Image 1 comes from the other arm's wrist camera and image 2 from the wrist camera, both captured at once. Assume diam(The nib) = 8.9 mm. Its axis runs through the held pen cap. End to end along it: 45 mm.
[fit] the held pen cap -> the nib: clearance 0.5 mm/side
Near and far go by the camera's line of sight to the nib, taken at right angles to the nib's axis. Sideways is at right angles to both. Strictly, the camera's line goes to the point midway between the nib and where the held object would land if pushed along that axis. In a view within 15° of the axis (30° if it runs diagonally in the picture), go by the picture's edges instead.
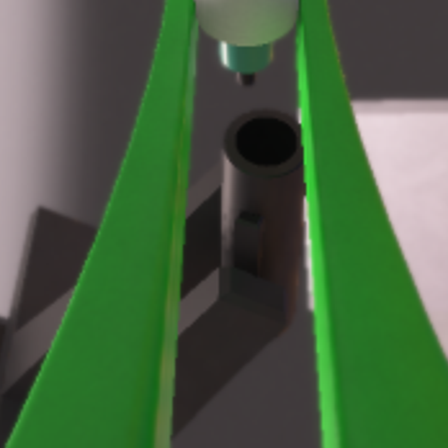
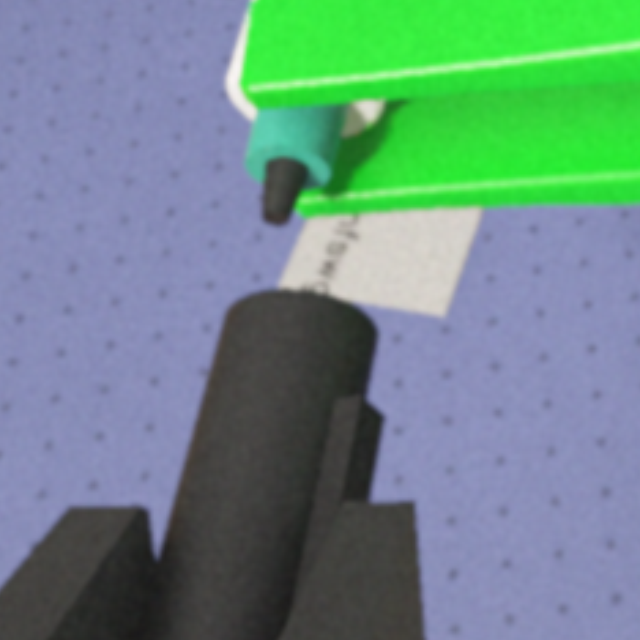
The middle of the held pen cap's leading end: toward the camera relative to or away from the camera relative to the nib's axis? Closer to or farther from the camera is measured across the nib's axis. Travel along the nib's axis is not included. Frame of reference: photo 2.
away
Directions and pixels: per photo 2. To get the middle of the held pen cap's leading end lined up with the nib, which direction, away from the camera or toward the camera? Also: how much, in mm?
1.6 mm toward
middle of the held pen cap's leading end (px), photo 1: [266, 141]
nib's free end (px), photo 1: [246, 80]
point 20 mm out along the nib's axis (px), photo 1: [246, 164]
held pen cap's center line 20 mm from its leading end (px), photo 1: [262, 219]
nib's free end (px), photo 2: [275, 219]
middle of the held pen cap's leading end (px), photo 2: [303, 325]
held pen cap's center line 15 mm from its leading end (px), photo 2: [266, 482]
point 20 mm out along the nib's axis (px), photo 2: [225, 417]
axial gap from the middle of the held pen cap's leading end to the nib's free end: 9.6 mm
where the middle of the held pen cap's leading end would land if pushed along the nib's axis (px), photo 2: [323, 236]
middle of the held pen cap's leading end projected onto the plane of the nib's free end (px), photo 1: [267, 98]
